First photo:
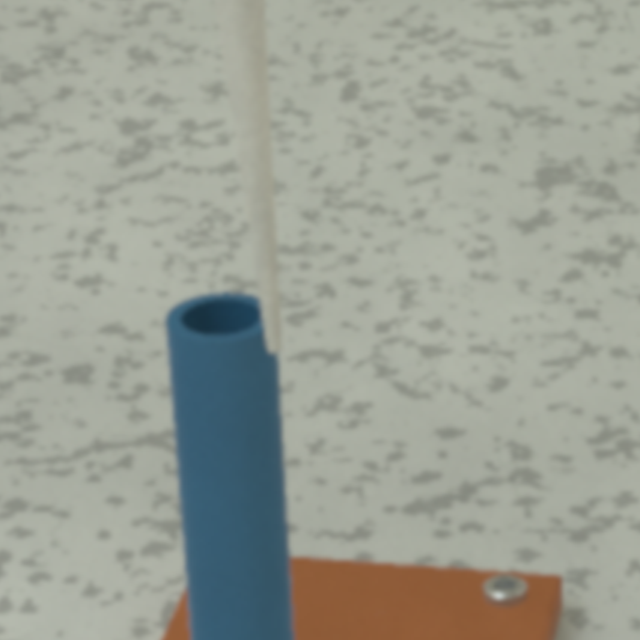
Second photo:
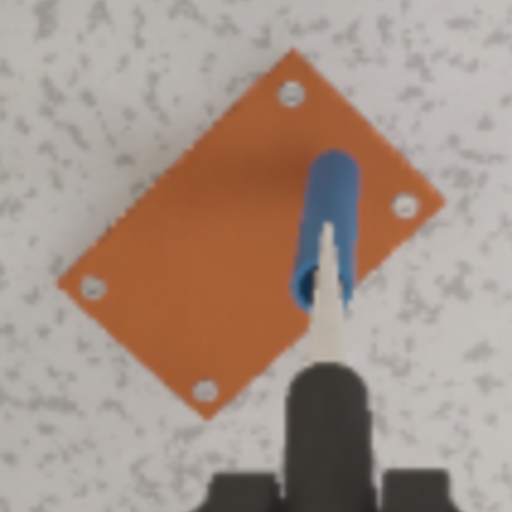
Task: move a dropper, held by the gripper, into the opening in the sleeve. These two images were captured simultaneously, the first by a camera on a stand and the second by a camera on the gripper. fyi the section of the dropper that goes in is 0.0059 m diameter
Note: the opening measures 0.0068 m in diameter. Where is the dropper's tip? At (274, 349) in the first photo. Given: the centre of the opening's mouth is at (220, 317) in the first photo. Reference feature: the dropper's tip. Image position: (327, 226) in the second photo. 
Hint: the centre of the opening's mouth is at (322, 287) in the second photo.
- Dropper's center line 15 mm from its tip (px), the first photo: (257, 177)
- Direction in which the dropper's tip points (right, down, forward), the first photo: [0.09, 0.83, 0.55]
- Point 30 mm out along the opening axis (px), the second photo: (313, 372)
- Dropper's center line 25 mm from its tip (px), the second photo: (327, 293)
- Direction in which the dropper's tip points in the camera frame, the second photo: [-0.11, -0.28, 0.95]
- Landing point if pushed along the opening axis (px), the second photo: (328, 223)
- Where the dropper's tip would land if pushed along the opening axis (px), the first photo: (275, 363)
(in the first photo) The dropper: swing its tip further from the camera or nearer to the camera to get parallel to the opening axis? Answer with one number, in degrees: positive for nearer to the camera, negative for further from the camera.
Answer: 0
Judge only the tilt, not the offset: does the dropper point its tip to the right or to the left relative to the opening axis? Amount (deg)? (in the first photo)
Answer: 2° right
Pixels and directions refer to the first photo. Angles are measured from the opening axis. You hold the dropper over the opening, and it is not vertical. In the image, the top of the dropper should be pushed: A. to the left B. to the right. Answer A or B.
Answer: B
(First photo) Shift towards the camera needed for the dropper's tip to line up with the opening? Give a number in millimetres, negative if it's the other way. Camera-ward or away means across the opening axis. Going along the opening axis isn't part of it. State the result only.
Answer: -9.0
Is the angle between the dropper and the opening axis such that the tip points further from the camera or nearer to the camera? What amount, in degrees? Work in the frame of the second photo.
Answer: 1° nearer
